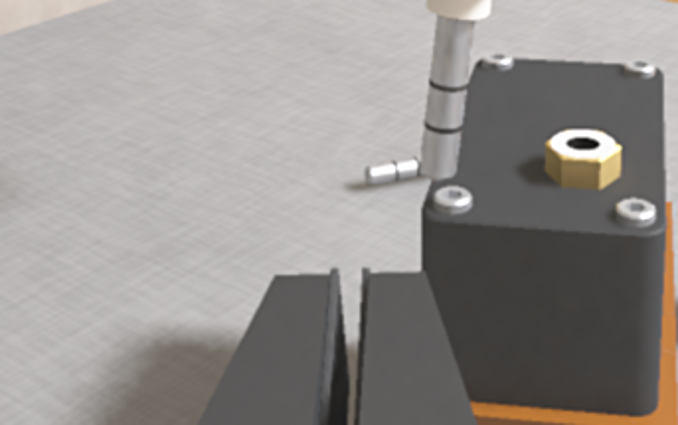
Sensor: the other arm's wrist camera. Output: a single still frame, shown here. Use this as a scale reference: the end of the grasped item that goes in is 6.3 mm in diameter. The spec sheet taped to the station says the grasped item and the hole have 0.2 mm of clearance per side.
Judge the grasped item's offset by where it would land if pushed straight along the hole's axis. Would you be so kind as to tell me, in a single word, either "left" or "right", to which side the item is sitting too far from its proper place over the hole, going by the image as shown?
left

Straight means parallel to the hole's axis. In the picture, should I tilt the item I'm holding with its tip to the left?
No

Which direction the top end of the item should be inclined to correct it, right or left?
It should be inclined to the left.

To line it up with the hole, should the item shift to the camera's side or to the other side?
the other side

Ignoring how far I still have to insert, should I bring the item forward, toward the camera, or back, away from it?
I should bring it back.

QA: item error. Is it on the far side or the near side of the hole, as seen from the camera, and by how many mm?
Near side, 24 mm
